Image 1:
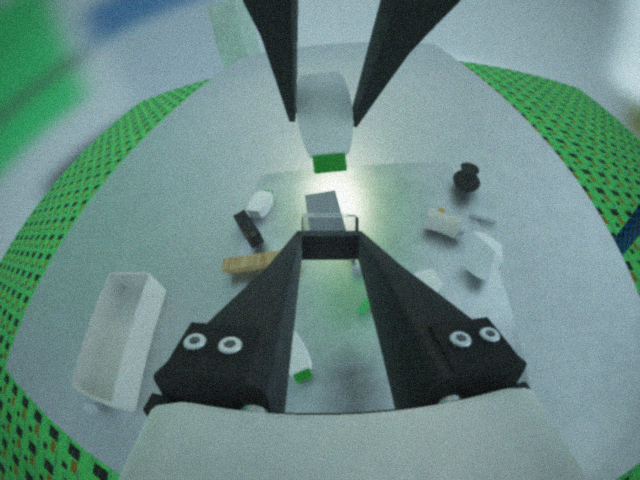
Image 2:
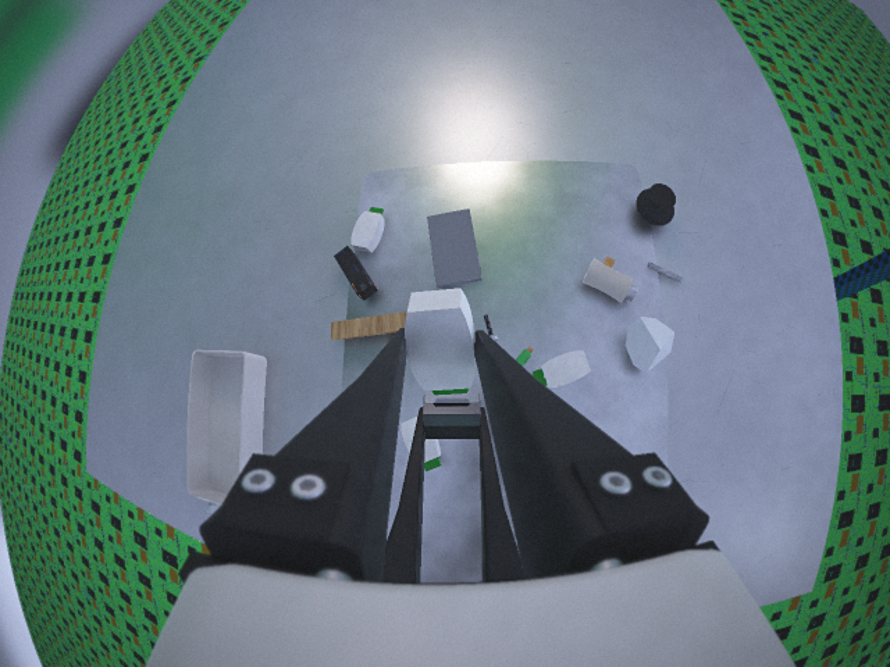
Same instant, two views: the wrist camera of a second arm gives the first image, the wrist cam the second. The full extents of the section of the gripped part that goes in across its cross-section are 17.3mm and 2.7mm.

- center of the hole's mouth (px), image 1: (329, 215)
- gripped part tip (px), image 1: (330, 172)
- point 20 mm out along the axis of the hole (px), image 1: (329, 180)
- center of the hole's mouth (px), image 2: (451, 402)
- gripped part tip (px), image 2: (450, 392)
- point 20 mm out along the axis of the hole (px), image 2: (451, 377)
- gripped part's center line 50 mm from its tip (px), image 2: (435, 305)
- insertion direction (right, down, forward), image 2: [0.03, 0.76, 0.64]
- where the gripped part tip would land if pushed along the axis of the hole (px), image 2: (451, 421)
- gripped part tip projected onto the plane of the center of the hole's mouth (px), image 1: (330, 218)

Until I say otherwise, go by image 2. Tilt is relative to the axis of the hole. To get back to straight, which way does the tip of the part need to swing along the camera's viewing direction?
Away from the camera

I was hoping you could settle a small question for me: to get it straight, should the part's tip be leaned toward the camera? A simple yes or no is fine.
No

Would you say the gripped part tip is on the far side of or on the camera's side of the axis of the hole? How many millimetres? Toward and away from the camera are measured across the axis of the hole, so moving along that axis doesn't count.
camera's side, 13.1 mm

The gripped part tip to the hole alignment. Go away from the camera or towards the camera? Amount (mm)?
away, 13.1 mm

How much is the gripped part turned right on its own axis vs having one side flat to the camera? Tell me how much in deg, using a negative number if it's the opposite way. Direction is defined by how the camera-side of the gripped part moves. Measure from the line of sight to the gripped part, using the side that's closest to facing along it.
-8.8
